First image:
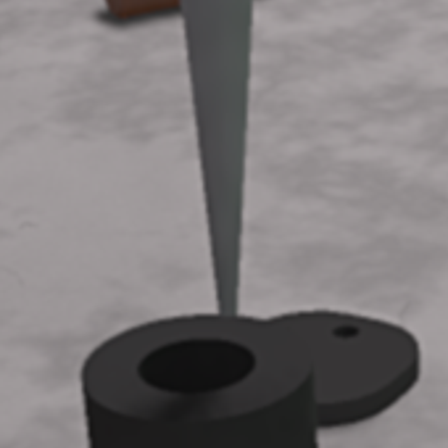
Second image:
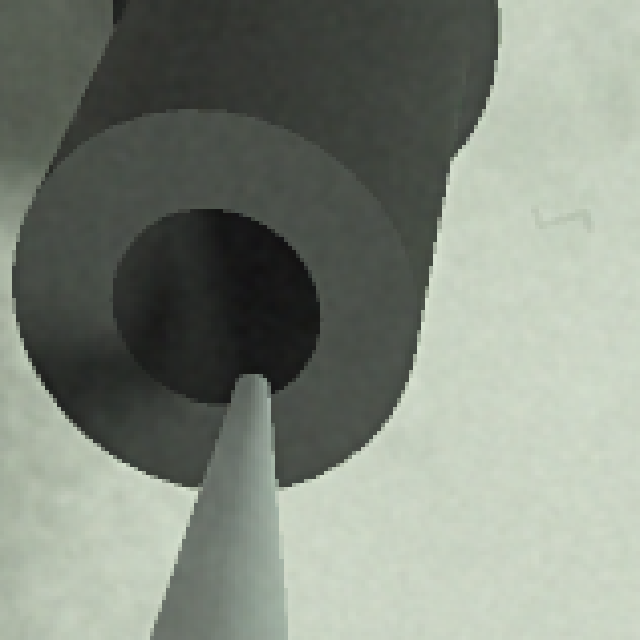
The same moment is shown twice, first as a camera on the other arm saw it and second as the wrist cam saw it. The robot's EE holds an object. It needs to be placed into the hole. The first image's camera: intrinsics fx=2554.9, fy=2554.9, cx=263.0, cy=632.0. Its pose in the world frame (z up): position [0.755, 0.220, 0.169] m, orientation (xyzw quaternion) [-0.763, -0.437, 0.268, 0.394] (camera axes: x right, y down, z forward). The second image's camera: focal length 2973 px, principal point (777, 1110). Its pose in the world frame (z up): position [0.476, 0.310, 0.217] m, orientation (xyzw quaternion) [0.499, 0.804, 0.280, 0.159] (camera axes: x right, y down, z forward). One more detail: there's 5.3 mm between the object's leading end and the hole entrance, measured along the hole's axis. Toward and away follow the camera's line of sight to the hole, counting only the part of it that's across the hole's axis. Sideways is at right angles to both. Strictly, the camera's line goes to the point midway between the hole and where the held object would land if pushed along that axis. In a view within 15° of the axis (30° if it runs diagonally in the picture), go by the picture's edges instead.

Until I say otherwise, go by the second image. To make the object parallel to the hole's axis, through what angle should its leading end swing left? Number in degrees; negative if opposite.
-3.4
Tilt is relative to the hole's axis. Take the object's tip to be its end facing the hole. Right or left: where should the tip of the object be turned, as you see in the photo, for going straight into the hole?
right
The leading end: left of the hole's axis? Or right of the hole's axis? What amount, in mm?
Right, 3 mm
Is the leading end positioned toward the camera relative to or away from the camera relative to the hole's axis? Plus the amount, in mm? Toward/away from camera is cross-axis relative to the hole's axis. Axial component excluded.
Away, 2 mm
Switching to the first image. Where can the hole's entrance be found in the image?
(196, 365)
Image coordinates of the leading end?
(228, 312)
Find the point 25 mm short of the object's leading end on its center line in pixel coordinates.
(219, 64)
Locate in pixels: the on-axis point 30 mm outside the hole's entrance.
(171, 76)
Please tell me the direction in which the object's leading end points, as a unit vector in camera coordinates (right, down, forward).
[0.03, 0.86, 0.50]
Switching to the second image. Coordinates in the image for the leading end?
(252, 389)
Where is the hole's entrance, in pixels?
(216, 309)
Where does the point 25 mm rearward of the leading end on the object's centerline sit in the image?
(226, 597)
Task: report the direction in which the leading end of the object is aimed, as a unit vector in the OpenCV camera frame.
[-0.09, -0.61, 0.79]
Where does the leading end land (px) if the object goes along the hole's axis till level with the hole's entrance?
(263, 351)
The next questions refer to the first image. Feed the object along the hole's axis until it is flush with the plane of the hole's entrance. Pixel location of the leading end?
(231, 361)
